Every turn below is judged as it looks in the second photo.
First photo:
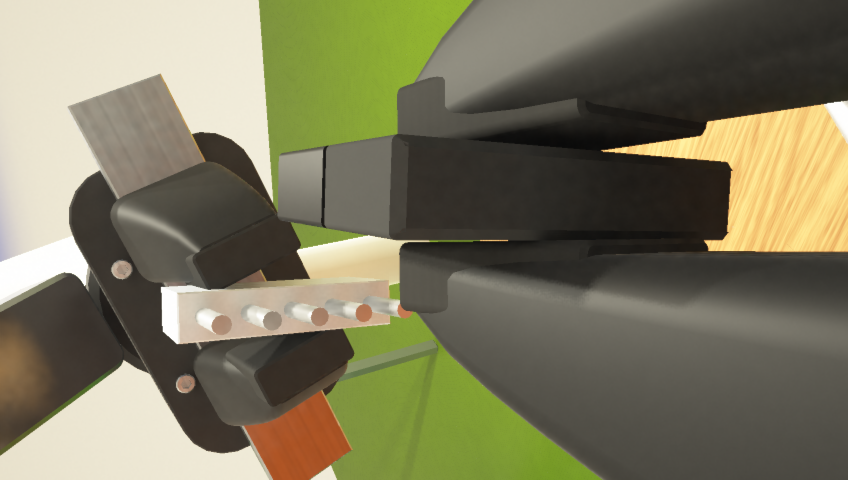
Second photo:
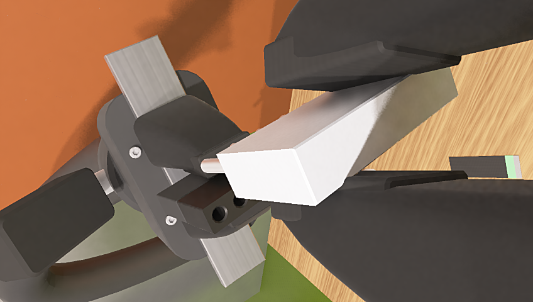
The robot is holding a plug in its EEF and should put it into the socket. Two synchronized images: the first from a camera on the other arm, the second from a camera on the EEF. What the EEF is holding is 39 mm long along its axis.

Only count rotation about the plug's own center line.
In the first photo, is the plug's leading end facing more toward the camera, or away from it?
Toward

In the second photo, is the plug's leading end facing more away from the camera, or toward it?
Away

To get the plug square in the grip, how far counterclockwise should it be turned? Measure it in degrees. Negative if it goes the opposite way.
-25
